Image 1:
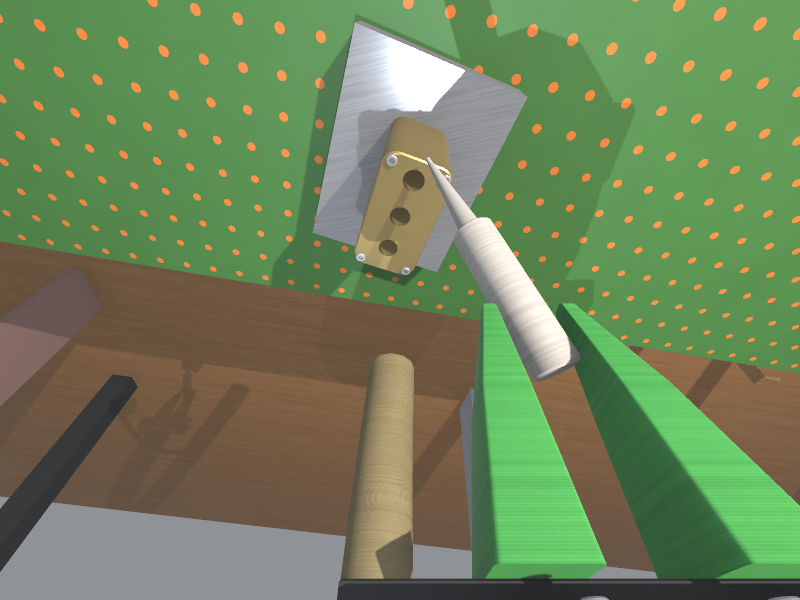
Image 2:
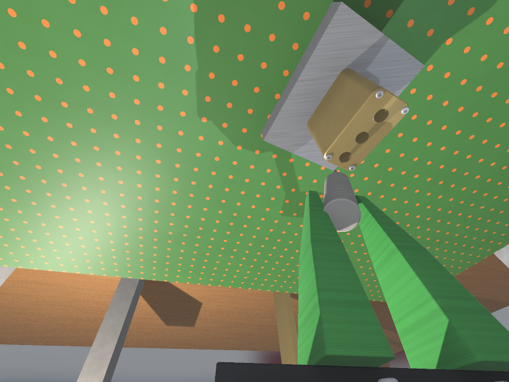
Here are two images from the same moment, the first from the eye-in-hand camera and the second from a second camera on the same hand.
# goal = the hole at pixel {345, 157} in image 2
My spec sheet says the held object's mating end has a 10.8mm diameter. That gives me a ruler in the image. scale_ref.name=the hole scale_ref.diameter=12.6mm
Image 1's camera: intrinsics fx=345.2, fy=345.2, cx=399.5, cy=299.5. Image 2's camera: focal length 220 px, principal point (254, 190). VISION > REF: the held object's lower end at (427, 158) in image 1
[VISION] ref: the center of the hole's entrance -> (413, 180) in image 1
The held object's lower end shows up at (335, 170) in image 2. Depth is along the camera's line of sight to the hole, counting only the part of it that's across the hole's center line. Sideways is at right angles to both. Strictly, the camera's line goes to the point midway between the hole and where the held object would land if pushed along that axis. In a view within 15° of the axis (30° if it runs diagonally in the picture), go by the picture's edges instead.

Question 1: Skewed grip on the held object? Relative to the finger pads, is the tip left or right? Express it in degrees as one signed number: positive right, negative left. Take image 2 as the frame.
21

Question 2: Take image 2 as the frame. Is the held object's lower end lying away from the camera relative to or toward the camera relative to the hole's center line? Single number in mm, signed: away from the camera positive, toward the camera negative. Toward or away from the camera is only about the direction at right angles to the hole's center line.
4.6

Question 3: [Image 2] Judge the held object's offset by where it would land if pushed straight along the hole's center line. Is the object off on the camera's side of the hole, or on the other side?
the other side

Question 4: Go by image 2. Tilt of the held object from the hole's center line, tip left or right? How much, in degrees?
right, 3°

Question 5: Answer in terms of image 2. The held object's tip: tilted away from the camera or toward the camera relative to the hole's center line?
away

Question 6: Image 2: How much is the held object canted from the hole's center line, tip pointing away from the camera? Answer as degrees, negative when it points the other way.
31
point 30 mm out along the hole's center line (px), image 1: (412, 204)
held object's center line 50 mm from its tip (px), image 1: (469, 227)
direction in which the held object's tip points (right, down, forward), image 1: [-0.36, -0.82, 0.45]
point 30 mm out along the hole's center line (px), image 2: (357, 174)
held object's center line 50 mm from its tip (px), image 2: (336, 182)
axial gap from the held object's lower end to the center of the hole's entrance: 5.0 mm
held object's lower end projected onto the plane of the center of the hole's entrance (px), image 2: (333, 168)
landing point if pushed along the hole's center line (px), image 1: (427, 155)

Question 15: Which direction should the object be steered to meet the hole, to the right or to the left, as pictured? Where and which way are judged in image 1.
It should be steered to the left.

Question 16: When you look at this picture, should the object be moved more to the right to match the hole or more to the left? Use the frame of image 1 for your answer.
left
